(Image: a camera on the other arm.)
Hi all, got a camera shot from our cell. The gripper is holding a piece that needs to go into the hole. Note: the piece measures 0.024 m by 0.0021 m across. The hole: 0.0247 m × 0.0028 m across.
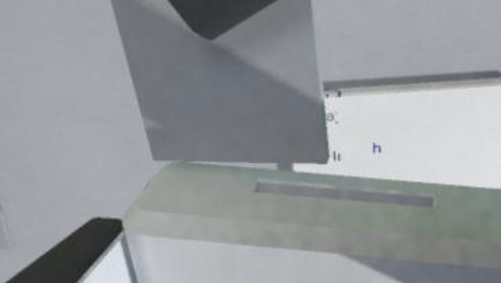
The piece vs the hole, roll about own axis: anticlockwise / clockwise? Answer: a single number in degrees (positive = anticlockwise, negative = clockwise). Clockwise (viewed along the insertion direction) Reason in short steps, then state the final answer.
Across its leading end, its midline runs from (156, 157) to (328, 161)
Matched to the hole, that would run from (157, 156) to (328, 162)
So it's rolled about 2° anticlockwise
So: 2
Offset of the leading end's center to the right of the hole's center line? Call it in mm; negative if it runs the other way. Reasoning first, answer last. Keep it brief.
Leading end at (241, 159), hole at (343, 192)
Gap along the axis ≈ 3.4 mm
Pushed straight in, it lands at (244, 181)
Its miss has a component of 98.1 px to the left
Scale that way ≈ 7.29 px/mm
Offset = 98.1 / 7.29 = 13.5 mm
So: -13.5
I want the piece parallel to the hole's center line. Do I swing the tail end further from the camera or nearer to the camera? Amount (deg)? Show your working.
If it were straight, the piece would be seen about 61° from end-on
It's seen about 63° from end-on
Its tail end leans 63 - 61 = 2° further from the camera, so its leading end points nearer to the camera
So: 2° nearer
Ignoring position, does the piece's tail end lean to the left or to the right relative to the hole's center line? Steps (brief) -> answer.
Leading end at (241, 159)
10 mm back along its center line: (228, 89)
If it were straight, that would be at (232, 89)
The difference has a component of 3.8 px to the left
At about 7.99 px/mm, that's 3.8 / 7.99 = 0.5 mm
Its tail end leans asin(0.5 / 10) = 3° that way, so its leading end points to the right
So: left
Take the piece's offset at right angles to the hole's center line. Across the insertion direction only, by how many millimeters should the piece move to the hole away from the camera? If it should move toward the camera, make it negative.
-4.4 mm
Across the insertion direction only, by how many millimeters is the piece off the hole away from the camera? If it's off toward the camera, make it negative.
+4.4 mm
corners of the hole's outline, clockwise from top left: (258, 179), (434, 195), (432, 206), (253, 190)
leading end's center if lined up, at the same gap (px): (343, 170)
